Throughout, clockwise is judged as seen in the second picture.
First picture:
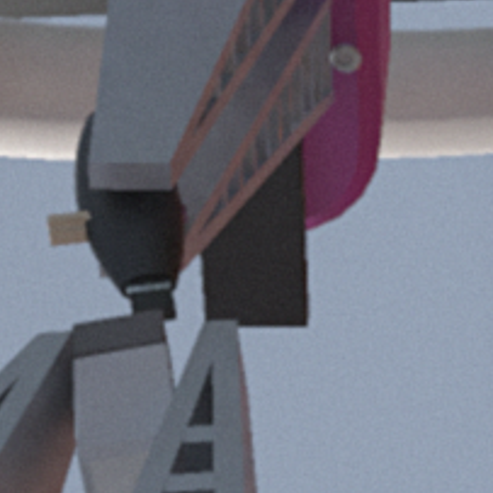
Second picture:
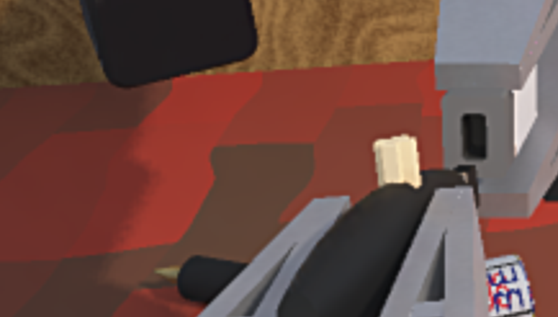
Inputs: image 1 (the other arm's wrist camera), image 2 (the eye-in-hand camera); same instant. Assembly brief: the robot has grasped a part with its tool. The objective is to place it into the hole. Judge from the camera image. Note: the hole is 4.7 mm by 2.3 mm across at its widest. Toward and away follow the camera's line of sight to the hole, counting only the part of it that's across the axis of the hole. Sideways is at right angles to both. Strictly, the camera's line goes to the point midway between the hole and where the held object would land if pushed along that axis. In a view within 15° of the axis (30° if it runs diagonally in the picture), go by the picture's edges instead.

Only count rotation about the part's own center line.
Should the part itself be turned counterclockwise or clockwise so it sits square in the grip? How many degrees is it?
0°
